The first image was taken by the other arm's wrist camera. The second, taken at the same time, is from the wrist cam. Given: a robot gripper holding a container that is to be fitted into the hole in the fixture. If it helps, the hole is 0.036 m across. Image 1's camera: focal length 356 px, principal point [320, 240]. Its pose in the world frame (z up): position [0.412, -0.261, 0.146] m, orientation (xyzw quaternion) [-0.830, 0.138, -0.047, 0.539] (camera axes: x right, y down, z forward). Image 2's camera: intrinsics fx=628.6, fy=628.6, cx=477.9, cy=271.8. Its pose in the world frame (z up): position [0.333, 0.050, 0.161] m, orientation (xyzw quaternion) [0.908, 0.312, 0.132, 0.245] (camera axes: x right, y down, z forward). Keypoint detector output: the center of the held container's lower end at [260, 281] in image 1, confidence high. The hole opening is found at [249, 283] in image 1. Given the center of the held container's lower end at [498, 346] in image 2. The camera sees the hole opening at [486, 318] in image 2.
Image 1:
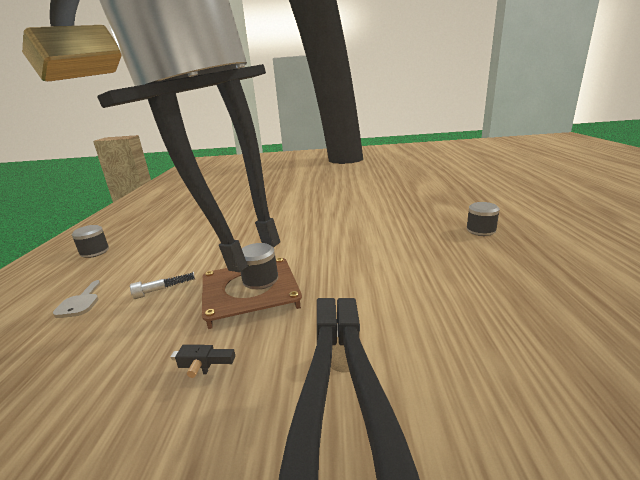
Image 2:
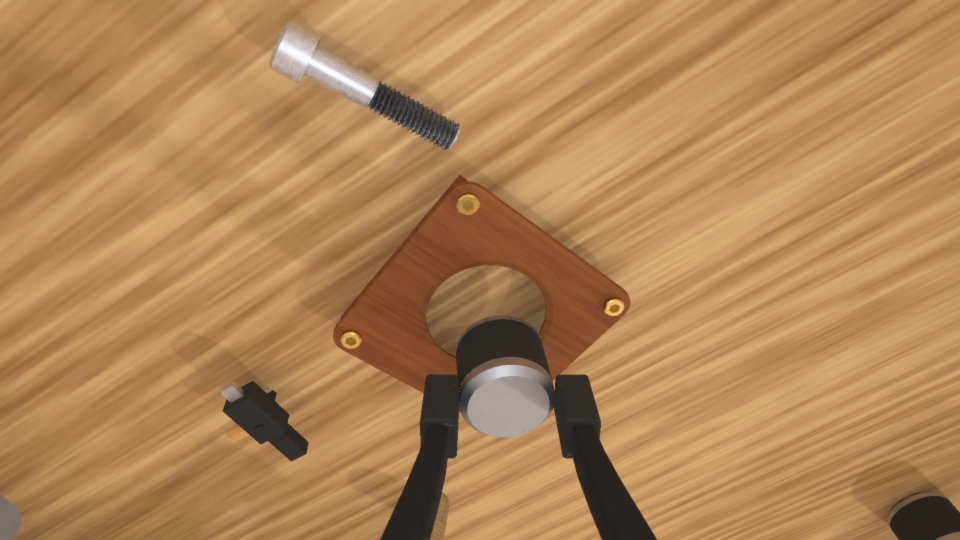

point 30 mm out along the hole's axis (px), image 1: [242, 246]
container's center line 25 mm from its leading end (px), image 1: [255, 251]
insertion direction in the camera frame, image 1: [0.07, 0.91, 0.42]
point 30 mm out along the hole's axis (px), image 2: [498, 387]
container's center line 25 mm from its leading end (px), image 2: [508, 404]
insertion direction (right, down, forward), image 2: [-0.09, -0.53, 0.85]
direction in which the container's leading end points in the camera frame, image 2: [-0.08, -0.52, 0.85]
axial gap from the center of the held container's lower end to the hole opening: 2.2 mm
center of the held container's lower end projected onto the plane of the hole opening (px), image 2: [497, 342]
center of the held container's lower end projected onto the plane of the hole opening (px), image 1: [261, 284]
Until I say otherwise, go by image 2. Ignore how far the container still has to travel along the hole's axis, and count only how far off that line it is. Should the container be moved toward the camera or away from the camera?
toward the camera
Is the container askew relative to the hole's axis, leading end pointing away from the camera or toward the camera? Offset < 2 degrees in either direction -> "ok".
ok
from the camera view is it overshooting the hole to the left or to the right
to the right
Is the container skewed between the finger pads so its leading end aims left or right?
left
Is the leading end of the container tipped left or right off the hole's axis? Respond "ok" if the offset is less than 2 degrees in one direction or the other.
ok
